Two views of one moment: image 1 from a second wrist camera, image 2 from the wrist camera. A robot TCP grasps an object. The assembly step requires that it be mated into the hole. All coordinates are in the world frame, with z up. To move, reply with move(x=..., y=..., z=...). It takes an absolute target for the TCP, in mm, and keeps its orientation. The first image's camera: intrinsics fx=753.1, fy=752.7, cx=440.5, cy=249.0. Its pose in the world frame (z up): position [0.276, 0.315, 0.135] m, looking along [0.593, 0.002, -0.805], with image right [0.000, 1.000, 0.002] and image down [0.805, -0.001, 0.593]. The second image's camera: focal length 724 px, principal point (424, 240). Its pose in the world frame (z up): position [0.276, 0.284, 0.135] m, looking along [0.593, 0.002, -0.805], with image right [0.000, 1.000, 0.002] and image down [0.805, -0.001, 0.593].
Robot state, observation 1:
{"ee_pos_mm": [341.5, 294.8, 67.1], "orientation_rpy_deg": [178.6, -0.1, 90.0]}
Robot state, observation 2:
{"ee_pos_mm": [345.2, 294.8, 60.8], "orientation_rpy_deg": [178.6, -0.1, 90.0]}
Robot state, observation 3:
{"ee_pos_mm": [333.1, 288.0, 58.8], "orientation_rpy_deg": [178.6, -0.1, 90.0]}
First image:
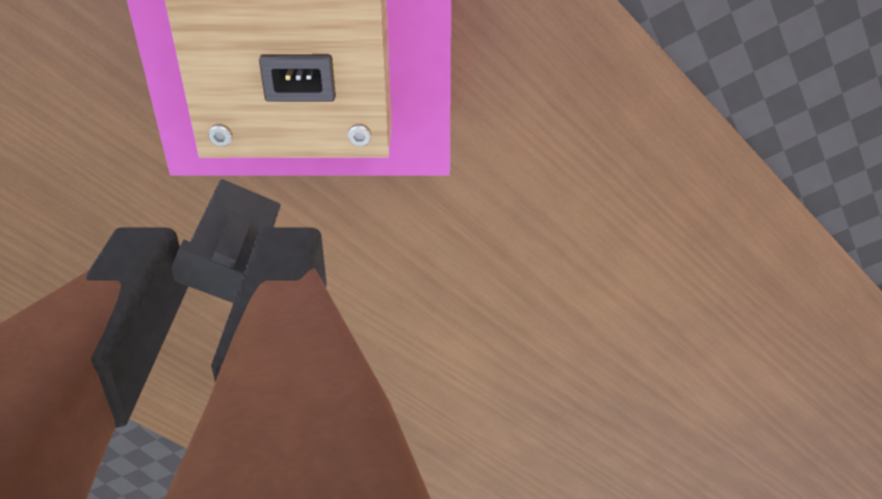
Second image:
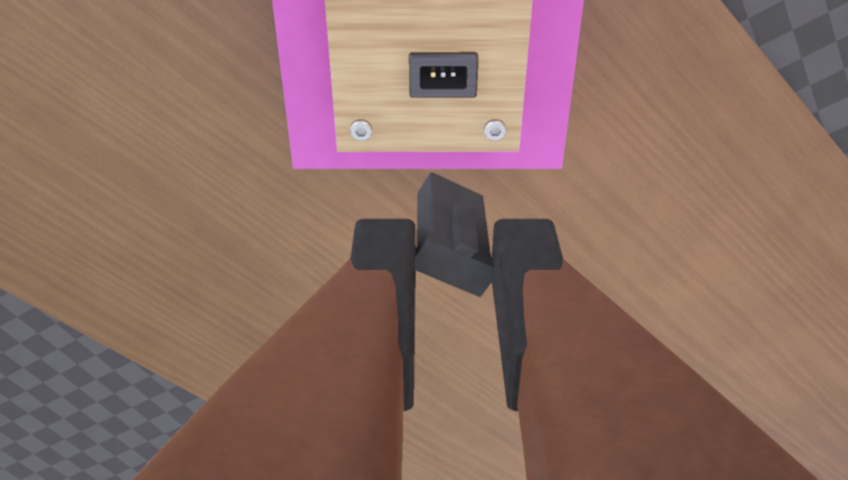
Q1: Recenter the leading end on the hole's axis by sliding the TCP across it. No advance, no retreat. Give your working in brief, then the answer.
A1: Now at [333.1, 288.0, 58.8]
Move by [1.6, 0.1, 0.0]
x: 333.1 + 1.6 = 334.7
y: 288.0 + 0.1 = 288.1
z: 58.8 + 0.0 = 58.8
=> move(x=334.7, y=288.1, z=58.8)
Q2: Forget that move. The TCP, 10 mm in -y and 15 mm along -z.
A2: move(x=333.1, y=278.0, z=43.8)
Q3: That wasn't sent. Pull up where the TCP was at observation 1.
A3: [341.5, 294.8, 67.1]
